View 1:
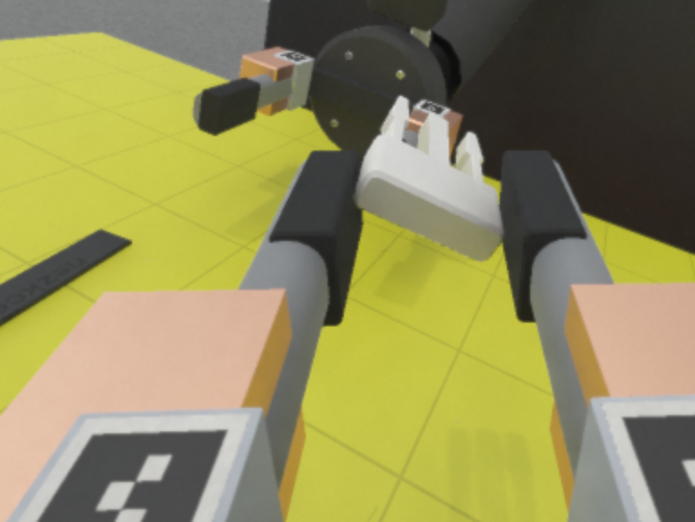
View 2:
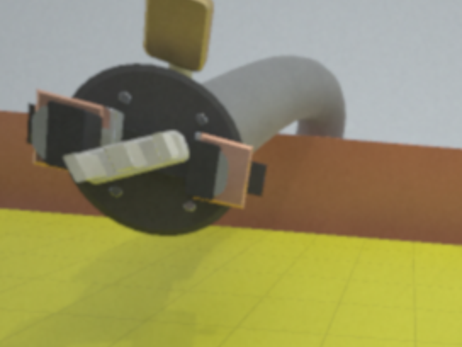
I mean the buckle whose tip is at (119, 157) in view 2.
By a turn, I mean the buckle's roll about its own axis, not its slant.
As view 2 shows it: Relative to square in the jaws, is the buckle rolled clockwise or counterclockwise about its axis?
counterclockwise
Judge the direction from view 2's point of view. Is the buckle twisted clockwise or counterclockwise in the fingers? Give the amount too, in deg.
counterclockwise, 29°
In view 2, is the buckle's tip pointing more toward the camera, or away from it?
toward
